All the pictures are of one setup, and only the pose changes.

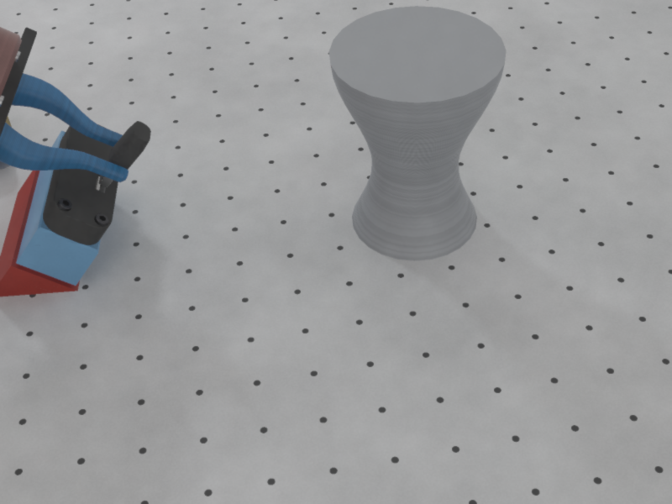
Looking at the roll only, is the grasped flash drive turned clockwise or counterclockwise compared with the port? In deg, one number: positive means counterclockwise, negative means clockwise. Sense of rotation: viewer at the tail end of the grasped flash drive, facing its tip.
-1

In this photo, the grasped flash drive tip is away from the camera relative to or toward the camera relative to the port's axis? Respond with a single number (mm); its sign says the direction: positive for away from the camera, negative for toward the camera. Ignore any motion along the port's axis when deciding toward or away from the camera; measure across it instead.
-1.8
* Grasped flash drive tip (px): [103, 178]
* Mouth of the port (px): [101, 182]
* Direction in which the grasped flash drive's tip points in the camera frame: [-0.64, 0.61, 0.47]

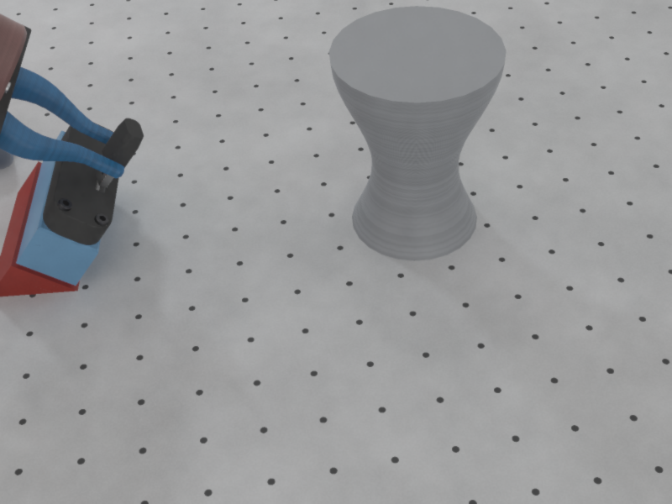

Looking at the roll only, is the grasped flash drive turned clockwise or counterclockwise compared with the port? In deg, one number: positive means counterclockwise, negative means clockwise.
18
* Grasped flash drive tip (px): [100, 178]
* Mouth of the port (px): [101, 182]
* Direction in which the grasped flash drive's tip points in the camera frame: [-0.58, 0.65, 0.49]
